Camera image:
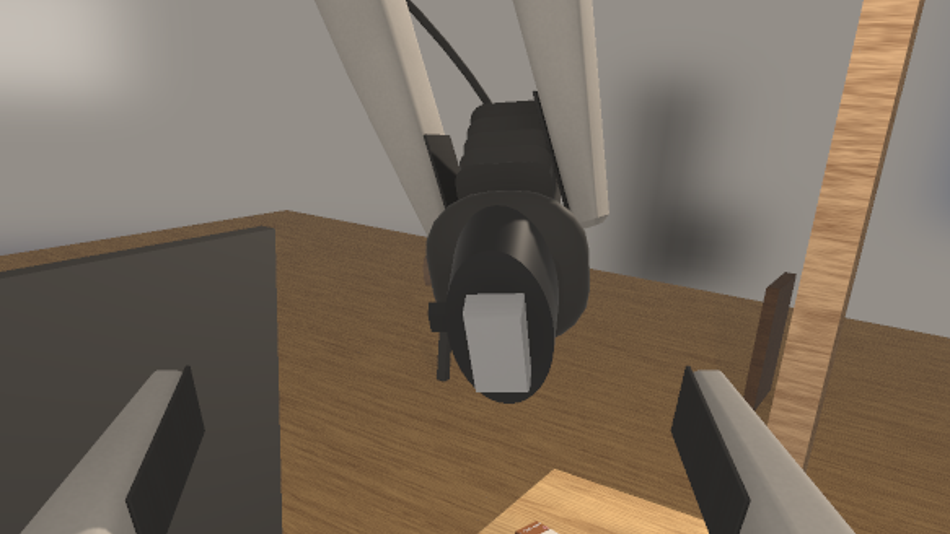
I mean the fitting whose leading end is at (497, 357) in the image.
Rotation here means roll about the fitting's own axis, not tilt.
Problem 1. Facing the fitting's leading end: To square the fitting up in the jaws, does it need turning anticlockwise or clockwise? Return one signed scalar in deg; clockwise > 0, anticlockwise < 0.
-19
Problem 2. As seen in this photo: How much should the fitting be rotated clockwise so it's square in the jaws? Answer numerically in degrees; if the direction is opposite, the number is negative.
-19
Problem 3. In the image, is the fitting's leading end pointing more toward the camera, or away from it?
Toward
